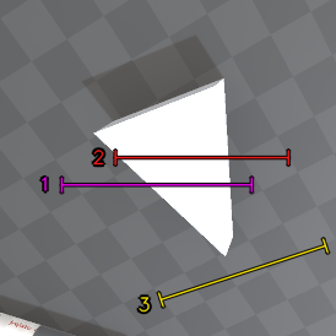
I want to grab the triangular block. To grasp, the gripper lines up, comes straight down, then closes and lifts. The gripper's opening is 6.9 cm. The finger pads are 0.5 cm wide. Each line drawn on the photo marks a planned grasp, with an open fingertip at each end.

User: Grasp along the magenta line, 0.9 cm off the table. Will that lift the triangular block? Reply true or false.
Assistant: true
